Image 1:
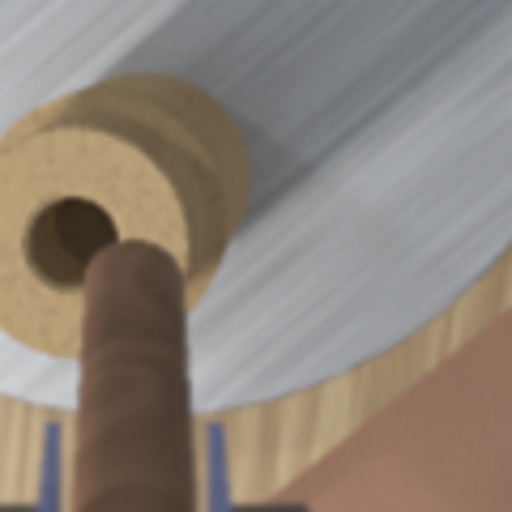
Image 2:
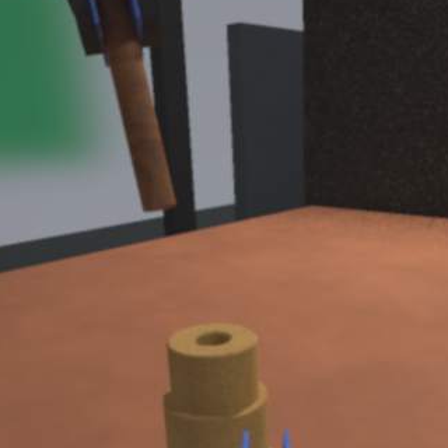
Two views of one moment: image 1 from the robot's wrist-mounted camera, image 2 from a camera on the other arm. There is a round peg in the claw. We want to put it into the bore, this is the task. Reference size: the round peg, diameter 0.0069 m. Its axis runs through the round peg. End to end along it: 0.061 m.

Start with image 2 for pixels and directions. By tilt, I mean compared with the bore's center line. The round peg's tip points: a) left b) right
b

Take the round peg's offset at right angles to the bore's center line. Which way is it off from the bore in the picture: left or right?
Left

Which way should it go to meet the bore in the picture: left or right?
Right

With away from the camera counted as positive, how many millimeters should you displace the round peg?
3 mm

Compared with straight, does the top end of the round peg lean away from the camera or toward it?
away
